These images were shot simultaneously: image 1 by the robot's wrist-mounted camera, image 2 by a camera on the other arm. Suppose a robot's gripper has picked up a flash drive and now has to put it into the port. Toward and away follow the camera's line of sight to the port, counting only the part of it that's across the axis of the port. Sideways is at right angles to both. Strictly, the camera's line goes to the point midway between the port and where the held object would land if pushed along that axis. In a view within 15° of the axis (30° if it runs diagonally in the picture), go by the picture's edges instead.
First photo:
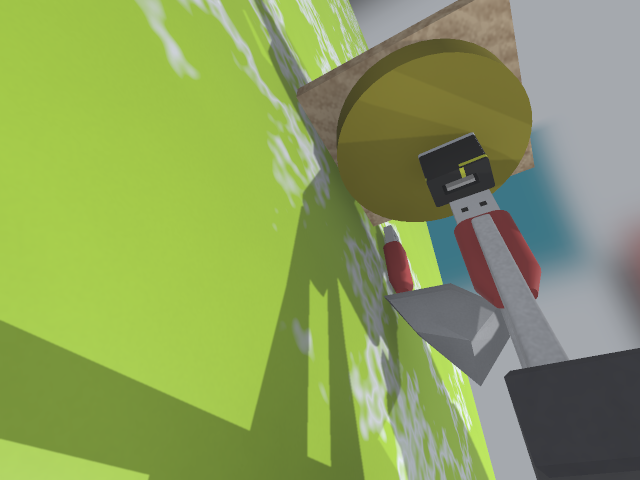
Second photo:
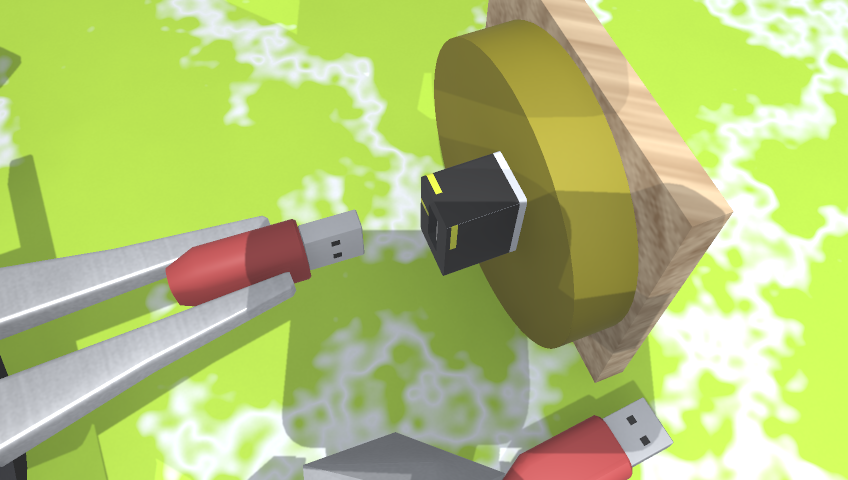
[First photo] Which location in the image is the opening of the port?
(461, 184)
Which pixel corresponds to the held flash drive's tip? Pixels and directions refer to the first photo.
(470, 200)
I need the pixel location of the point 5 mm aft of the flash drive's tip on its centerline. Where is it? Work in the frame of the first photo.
(474, 210)
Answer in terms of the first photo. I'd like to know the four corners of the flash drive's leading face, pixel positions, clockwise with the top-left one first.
(448, 202), (489, 188), (491, 199), (452, 212)
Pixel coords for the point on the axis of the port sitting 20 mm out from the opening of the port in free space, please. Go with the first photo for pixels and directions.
(478, 222)
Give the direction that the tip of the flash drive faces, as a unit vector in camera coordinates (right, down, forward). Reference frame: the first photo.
[0.03, -0.68, 0.74]
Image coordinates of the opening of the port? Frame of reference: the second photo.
(432, 228)
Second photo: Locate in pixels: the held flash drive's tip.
(360, 232)
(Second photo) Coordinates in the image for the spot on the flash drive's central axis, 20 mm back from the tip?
(264, 260)
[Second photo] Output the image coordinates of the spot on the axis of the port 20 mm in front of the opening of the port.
(340, 259)
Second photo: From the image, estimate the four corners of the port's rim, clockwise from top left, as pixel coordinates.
(428, 203), (437, 221), (436, 251), (427, 233)
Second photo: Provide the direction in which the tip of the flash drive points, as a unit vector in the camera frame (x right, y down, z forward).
[0.94, -0.28, 0.17]
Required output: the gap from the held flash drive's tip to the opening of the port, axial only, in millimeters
14.2
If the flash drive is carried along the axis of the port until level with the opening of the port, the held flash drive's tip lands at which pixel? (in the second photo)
(424, 210)
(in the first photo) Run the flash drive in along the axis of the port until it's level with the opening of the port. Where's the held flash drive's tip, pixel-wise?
(458, 174)
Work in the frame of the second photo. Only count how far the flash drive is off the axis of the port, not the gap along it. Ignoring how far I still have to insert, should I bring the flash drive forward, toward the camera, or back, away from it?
I should bring it forward.
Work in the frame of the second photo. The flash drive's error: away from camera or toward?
Away from the camera.
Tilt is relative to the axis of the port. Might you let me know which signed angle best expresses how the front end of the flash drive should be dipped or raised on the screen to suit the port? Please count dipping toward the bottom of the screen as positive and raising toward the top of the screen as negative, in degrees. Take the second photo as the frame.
-2°
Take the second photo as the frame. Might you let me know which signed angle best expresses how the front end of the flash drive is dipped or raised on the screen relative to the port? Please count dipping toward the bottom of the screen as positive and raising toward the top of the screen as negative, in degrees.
+2°
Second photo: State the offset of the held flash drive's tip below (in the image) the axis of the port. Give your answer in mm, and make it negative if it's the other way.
-4.0
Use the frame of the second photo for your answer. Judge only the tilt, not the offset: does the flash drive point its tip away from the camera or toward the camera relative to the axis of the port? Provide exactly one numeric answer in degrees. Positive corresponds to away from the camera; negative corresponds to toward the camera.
-1
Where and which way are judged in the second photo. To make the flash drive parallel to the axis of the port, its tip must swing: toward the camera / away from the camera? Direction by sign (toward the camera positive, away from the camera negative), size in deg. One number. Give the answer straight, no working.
-1
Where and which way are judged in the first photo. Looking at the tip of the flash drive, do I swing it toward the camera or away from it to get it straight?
Toward
